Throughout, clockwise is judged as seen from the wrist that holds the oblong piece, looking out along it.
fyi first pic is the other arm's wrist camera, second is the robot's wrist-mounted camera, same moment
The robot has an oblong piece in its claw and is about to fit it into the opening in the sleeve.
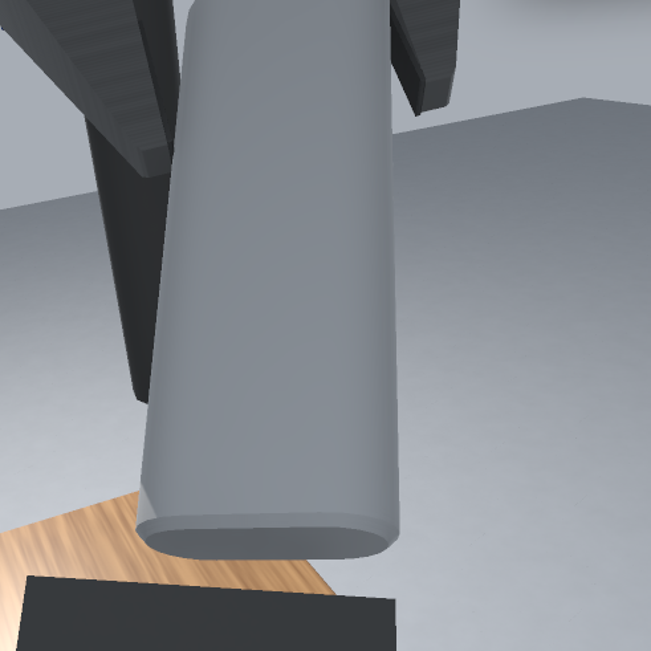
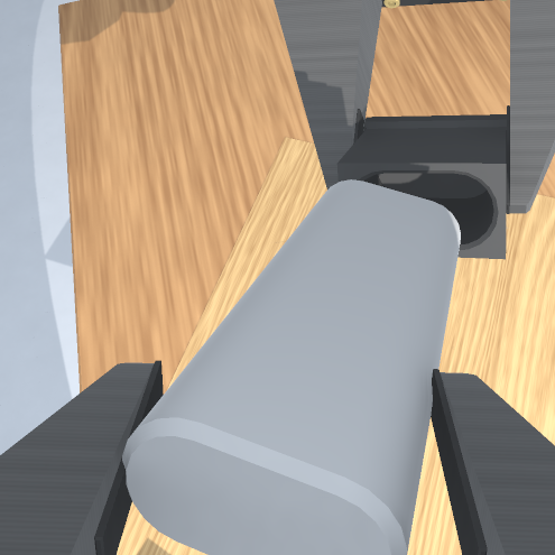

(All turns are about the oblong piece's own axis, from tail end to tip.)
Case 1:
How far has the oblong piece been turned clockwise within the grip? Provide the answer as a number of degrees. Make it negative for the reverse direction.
10
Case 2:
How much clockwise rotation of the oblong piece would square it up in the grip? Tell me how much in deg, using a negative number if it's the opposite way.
-10
